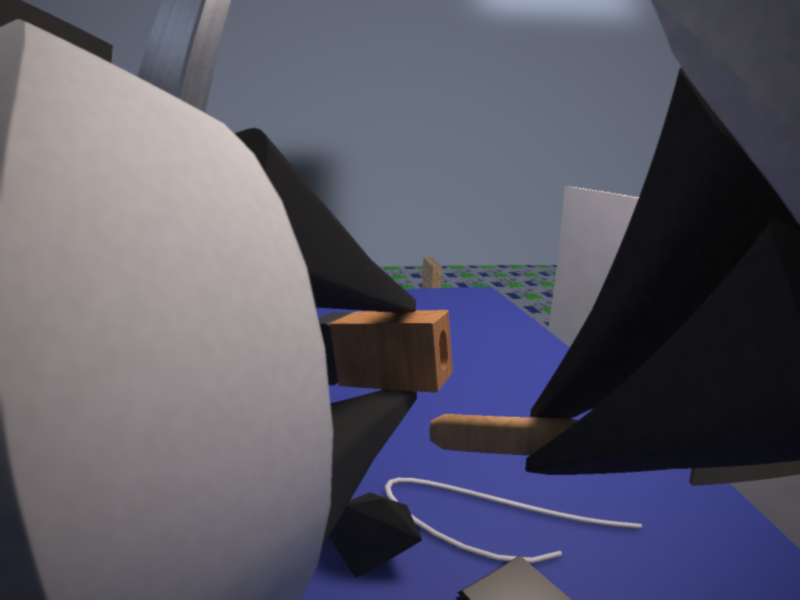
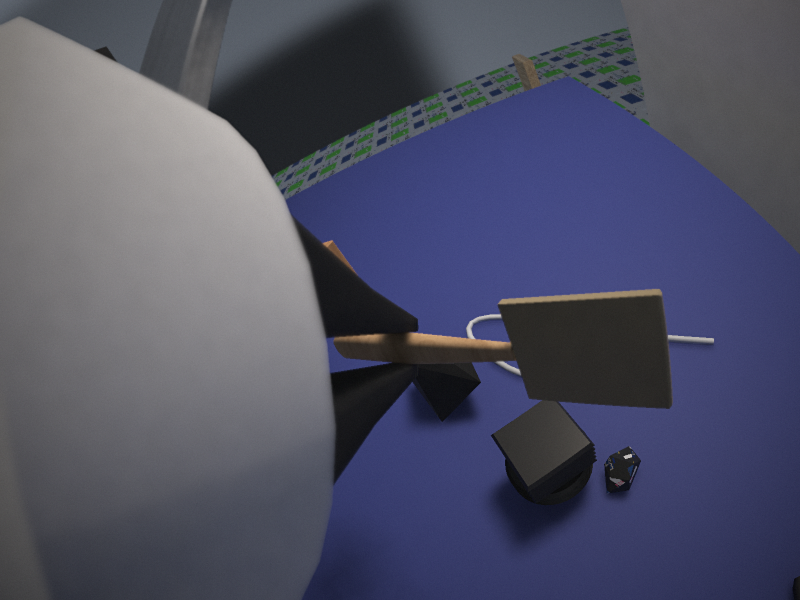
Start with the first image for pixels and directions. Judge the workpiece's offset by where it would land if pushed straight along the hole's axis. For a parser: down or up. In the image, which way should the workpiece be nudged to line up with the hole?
up

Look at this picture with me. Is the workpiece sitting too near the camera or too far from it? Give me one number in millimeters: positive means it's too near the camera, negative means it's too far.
+8.2 mm

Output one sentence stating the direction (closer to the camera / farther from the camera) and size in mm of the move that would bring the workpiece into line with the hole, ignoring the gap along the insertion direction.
Move it 8.2 mm farther from the camera.
